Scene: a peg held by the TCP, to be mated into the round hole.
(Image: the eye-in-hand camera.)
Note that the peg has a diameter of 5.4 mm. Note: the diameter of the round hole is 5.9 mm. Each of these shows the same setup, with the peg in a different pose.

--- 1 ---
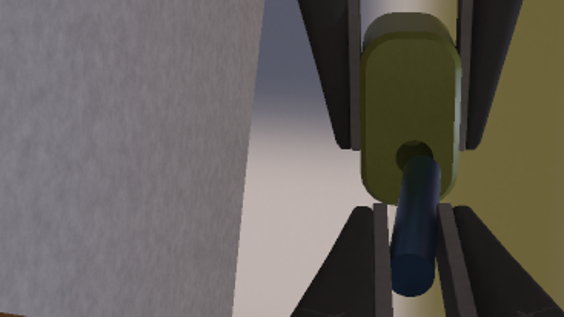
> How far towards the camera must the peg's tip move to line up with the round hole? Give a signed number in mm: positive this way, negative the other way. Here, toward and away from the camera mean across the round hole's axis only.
-1.2
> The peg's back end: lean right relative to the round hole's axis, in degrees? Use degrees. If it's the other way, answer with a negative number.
-5
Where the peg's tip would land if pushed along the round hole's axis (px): (419, 150)

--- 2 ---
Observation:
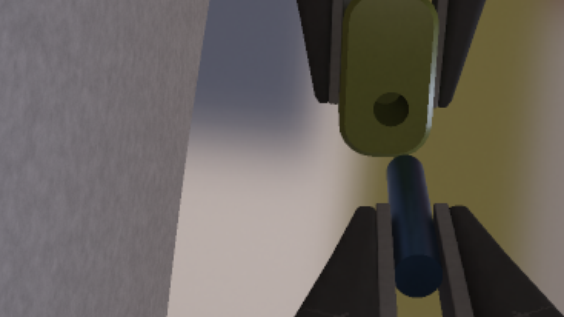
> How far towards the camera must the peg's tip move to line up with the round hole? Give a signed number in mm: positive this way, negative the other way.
+4.3
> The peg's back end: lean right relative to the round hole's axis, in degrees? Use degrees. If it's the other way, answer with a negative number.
-3
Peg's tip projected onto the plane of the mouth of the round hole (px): (395, 133)

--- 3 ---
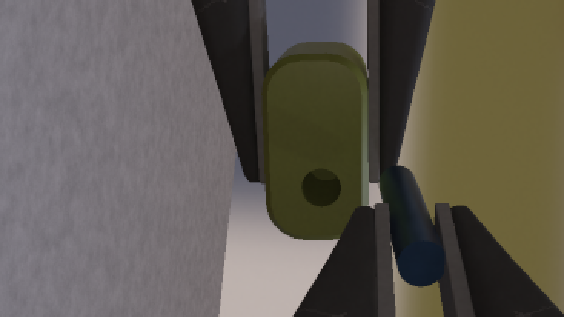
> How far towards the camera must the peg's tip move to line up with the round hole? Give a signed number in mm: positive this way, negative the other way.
-1.7
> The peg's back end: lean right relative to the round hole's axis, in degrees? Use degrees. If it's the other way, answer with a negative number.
+3
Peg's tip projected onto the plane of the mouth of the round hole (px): (396, 179)

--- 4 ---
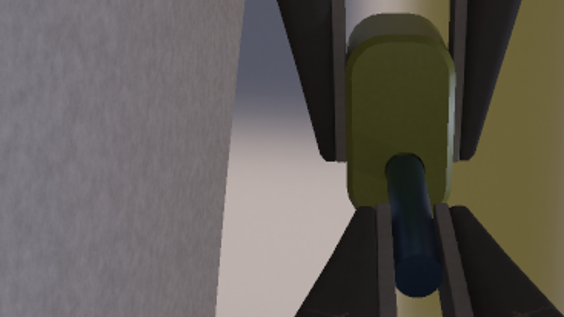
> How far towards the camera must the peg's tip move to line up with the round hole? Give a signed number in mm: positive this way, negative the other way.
0.0
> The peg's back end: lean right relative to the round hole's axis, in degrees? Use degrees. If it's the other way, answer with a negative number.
0
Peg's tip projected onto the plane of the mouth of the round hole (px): (404, 171)

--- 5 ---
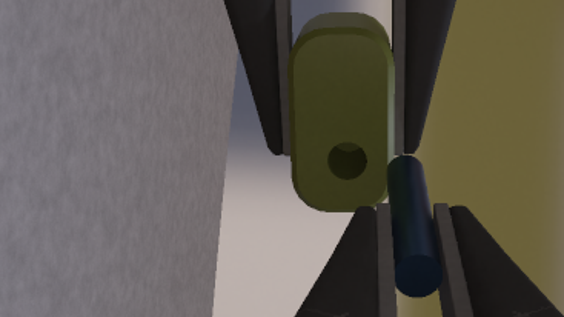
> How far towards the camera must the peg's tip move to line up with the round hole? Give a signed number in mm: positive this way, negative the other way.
+1.0
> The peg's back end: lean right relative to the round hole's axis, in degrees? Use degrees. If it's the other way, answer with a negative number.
-1
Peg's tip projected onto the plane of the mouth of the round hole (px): (403, 163)

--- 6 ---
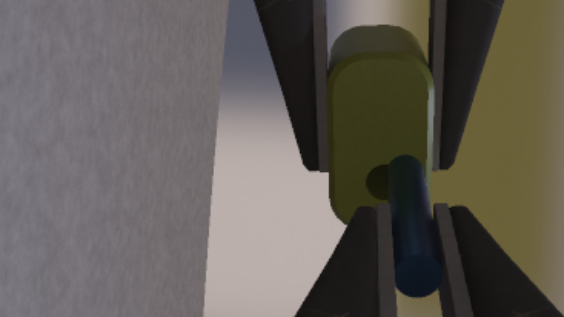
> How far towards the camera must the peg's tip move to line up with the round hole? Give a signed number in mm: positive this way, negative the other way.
-2.5
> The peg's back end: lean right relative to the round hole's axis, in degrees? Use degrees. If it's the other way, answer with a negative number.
-1
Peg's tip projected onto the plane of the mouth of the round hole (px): (403, 164)

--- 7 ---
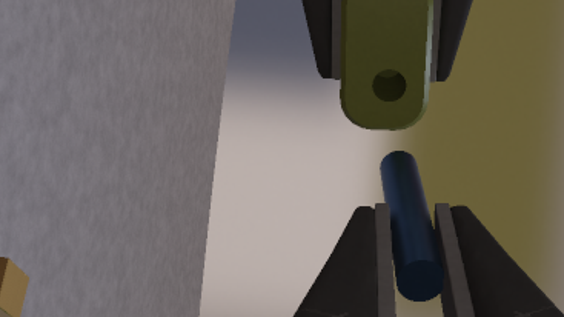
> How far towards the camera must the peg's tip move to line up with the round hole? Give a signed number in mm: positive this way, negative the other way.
+4.0
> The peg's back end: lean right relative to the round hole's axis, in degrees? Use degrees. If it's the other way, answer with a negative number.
+3
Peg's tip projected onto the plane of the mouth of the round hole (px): (392, 107)

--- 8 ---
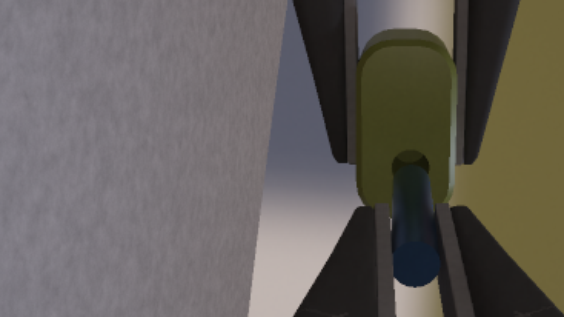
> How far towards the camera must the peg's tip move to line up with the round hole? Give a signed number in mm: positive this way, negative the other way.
-0.1
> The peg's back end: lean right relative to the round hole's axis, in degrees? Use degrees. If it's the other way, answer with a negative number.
0
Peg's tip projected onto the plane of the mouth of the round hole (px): (410, 167)
